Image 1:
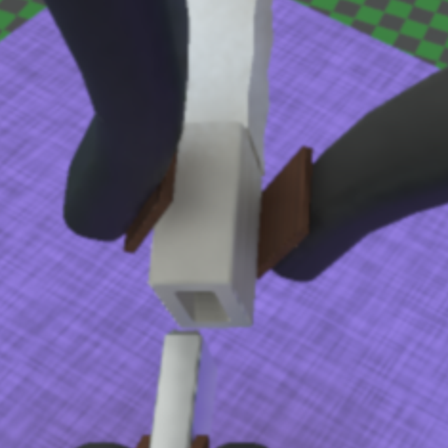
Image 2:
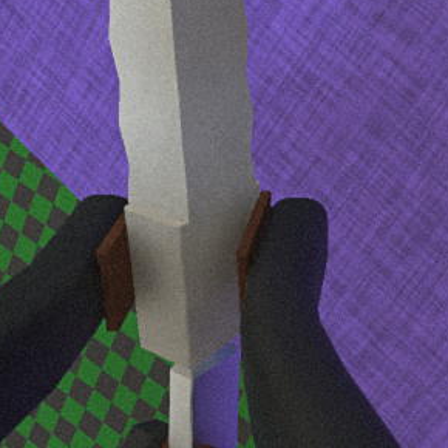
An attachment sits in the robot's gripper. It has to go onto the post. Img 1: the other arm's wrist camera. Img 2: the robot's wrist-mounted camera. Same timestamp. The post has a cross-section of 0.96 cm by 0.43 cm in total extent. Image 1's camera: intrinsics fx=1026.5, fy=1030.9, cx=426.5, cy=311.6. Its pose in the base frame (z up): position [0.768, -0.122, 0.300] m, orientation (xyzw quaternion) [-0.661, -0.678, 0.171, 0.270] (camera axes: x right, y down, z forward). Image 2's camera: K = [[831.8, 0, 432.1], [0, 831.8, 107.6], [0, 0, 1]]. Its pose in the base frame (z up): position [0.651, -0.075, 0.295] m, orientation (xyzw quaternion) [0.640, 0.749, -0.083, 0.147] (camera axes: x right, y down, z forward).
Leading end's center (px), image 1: (203, 307)
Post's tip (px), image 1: (193, 345)
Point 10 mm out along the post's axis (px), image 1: (202, 269)
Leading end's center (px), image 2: (205, 330)
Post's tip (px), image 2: (206, 351)
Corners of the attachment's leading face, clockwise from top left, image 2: (138, 347), (218, 293), (268, 313), (191, 372)
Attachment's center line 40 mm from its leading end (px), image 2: (181, 41)
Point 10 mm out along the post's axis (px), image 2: (207, 284)
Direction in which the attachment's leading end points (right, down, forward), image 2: [-0.03, 0.93, 0.36]
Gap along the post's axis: 4.2 mm
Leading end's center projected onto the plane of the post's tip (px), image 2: (204, 358)
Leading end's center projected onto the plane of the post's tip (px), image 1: (199, 340)

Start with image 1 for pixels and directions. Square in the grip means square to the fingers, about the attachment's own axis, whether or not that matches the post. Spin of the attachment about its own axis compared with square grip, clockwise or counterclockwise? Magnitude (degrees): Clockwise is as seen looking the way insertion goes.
Clockwise, 30.8°

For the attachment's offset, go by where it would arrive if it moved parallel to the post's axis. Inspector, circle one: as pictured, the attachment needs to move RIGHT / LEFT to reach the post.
Left

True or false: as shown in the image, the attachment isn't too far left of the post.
True

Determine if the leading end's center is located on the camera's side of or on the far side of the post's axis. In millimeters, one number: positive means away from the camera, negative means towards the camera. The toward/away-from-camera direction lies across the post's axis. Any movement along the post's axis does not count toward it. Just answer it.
-1.5

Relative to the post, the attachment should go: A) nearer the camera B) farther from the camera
B

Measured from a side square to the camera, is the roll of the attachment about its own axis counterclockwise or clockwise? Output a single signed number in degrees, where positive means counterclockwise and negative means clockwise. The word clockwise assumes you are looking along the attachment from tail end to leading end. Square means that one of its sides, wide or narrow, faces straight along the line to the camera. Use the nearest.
-14.3

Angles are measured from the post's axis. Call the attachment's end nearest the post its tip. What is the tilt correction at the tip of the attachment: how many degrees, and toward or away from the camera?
7.0° toward the camera

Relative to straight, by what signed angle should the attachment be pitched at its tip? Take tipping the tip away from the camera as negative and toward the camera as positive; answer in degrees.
+7.0°

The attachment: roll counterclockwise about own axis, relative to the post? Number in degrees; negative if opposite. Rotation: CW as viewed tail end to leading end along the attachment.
-1.2

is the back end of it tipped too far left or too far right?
left

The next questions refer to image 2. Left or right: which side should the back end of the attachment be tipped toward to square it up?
Right
